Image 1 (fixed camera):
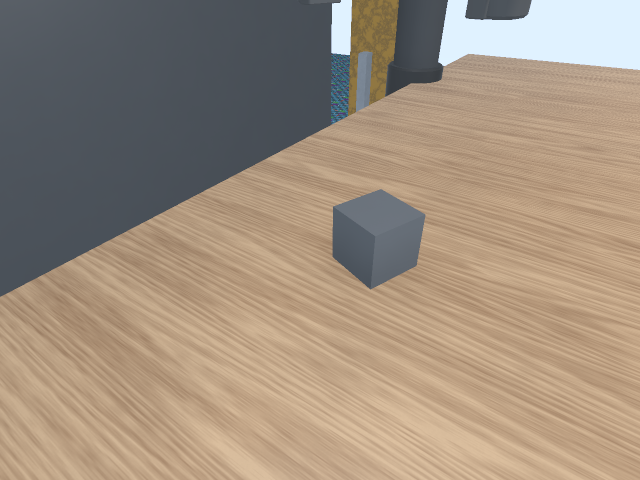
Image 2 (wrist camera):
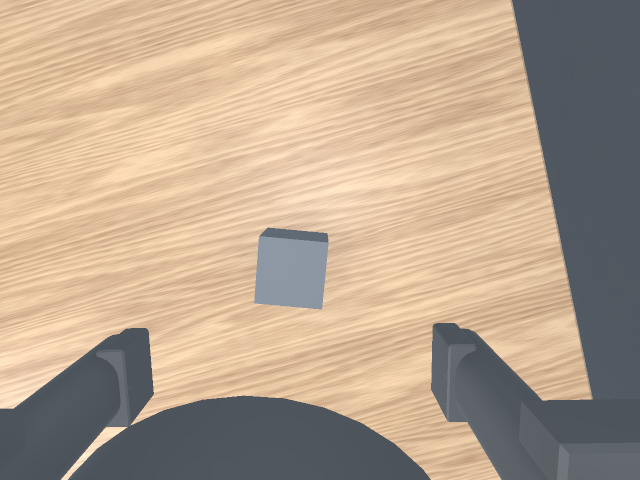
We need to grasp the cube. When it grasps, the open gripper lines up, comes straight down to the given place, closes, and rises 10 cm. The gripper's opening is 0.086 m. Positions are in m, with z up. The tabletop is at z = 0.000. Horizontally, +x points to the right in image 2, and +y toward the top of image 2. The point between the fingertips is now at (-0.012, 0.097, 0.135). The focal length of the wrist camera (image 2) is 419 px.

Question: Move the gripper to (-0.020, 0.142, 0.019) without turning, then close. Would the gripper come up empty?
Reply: Yes.
